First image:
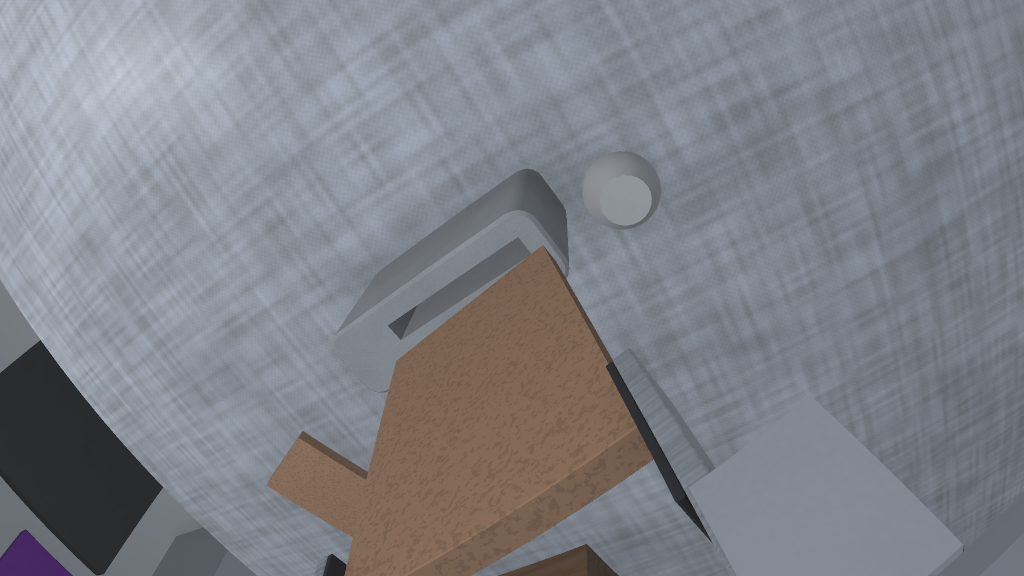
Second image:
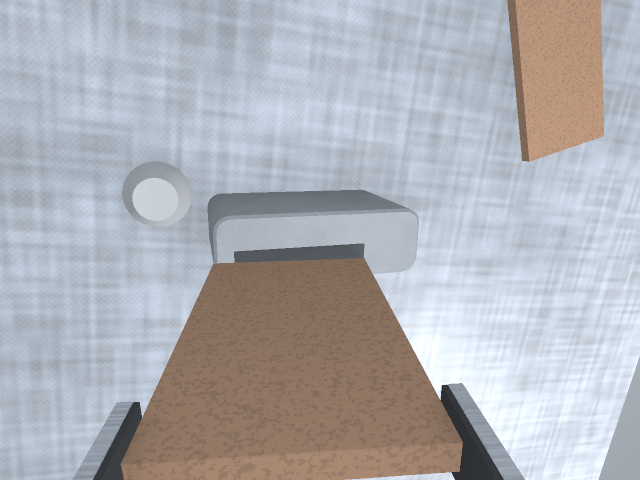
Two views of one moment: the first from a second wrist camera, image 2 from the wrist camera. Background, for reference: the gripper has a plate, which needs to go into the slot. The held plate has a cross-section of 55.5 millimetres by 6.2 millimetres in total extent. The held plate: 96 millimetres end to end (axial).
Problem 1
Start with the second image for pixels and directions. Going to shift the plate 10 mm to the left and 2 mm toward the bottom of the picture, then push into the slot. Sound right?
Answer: No. That move goes the wrong way. Swing the plate's back end 12° to the right, pivoting on its tip. Shift the plate 10 mm to the right and 2 mm toward the bottom of the picture. Then slide it straight in.

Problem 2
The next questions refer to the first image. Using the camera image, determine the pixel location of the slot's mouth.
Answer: (455, 291)

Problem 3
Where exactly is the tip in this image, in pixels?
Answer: (473, 312)

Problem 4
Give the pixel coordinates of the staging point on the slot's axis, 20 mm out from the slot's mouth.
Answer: (444, 321)

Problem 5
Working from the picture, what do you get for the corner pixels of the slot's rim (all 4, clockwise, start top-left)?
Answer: (387, 325), (518, 236), (531, 254), (400, 340)

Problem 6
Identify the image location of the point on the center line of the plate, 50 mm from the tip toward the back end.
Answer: (477, 395)

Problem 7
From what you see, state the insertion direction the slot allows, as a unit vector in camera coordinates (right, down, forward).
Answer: [0.07, -0.43, 0.90]

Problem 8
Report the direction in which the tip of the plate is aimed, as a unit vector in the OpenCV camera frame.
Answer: [-0.08, -0.30, 0.95]

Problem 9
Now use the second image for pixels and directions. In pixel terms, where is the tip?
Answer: (290, 268)

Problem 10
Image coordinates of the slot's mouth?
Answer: (301, 255)

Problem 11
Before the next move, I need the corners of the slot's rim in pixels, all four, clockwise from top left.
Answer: (233, 251), (364, 243), (363, 258), (234, 268)

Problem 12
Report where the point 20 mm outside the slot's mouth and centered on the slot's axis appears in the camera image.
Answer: (314, 270)

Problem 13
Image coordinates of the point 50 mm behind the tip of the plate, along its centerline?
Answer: (292, 334)

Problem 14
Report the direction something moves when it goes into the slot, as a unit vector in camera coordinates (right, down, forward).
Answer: [-0.28, -0.28, 0.92]

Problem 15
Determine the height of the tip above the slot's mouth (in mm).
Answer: 22 mm

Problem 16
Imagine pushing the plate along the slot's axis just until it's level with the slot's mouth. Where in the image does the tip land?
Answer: (279, 252)

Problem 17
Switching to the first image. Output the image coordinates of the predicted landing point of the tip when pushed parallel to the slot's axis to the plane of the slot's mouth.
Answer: (482, 281)
